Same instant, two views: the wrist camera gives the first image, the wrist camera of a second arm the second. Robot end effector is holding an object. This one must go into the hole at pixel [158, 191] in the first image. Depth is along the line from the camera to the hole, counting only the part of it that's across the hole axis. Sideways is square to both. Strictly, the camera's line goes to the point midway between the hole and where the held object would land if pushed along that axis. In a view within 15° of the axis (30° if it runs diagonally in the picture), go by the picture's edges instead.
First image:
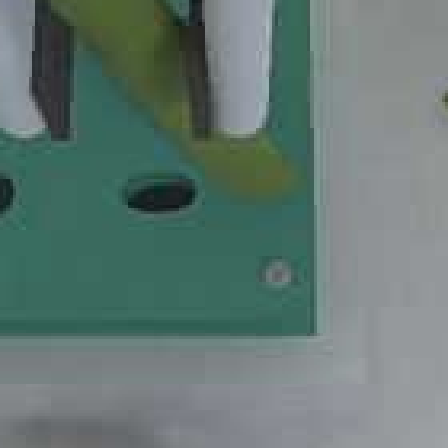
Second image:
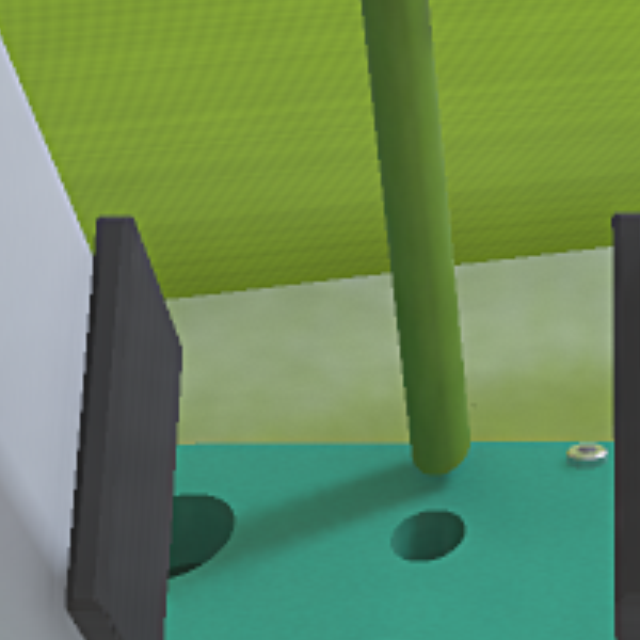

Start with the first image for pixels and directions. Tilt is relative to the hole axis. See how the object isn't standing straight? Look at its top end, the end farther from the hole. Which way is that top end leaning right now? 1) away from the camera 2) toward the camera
1

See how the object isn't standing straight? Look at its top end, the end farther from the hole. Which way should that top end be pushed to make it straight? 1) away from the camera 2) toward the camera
2

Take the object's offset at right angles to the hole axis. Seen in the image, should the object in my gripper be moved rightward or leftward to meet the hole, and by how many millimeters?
Leftward, 15.3 mm

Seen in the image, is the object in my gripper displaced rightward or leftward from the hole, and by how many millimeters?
Rightward, 15.3 mm

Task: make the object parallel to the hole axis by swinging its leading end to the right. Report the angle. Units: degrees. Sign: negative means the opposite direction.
-9

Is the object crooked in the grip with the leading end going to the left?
No

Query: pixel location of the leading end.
[259, 180]

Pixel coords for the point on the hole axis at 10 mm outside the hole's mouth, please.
[148, 173]

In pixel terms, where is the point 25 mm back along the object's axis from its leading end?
[215, 129]

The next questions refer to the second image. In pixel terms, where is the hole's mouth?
[428, 535]

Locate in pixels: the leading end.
[441, 445]

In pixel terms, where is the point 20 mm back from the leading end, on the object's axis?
[422, 265]

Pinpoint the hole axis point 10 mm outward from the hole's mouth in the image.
[421, 435]

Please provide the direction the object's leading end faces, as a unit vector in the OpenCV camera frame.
[0.04, 0.83, 0.55]

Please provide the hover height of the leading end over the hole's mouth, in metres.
0.0027

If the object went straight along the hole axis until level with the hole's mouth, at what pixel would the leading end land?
[442, 470]

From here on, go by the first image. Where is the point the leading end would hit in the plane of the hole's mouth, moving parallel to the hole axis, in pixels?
[261, 185]
